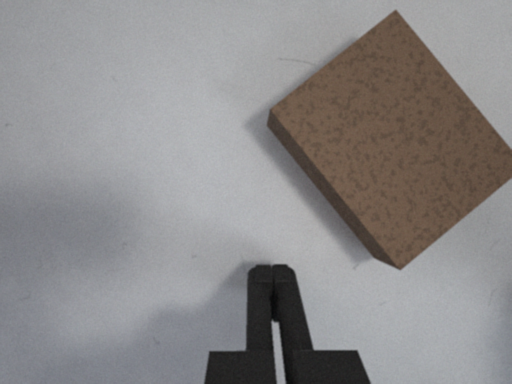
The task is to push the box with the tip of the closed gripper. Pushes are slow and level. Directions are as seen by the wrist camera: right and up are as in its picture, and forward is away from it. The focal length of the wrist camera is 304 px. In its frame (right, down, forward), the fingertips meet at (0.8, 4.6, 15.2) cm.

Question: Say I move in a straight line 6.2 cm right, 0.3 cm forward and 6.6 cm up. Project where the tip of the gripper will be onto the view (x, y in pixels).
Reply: (391, 152)

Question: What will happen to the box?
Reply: It slides, and turns counterclockwise by about 20° (seen from above).
